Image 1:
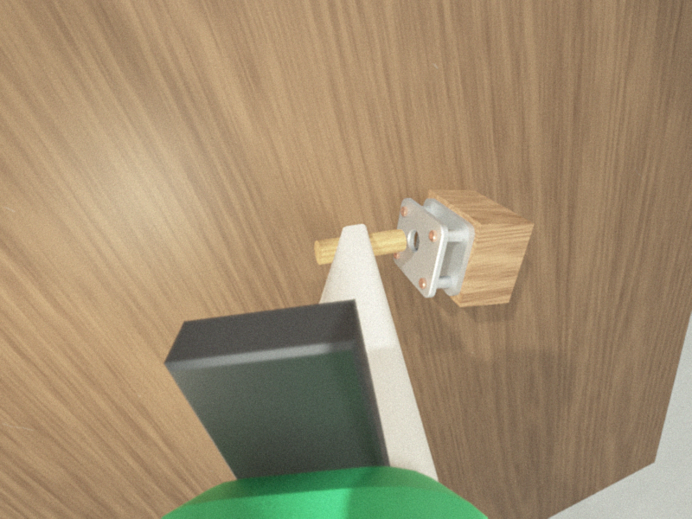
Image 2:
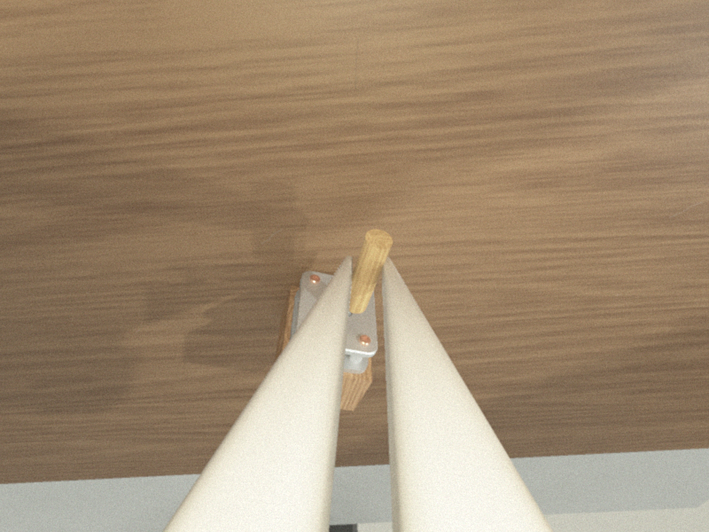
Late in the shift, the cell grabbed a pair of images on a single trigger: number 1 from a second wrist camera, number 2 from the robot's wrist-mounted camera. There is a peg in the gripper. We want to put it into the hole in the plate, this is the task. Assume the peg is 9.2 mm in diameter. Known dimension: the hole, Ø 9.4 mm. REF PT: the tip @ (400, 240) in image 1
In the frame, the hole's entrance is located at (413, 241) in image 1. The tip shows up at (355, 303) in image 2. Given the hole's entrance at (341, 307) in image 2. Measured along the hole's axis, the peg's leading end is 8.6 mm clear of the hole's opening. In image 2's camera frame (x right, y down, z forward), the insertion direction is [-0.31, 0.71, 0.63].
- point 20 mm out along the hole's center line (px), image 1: (369, 242)
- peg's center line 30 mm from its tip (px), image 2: (375, 249)
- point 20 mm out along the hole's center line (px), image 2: (356, 272)
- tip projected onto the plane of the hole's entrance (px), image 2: (348, 317)
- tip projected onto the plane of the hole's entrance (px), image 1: (419, 239)
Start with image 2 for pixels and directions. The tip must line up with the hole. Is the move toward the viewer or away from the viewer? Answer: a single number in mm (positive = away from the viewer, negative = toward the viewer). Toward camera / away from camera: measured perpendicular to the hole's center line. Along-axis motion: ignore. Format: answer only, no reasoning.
3.7
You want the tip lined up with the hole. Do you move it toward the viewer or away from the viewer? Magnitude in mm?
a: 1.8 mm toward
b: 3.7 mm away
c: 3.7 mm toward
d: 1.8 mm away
b
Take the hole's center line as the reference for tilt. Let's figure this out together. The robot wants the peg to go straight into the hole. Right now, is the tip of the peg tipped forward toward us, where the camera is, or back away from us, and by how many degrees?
Back away from us, 5.6 degrees.
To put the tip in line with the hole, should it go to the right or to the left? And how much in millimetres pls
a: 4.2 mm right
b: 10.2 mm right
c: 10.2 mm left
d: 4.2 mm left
d
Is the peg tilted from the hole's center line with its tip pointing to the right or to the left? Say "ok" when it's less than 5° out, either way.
ok
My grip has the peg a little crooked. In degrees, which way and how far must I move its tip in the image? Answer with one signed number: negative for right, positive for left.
3.2°
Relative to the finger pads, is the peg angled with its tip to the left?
yes
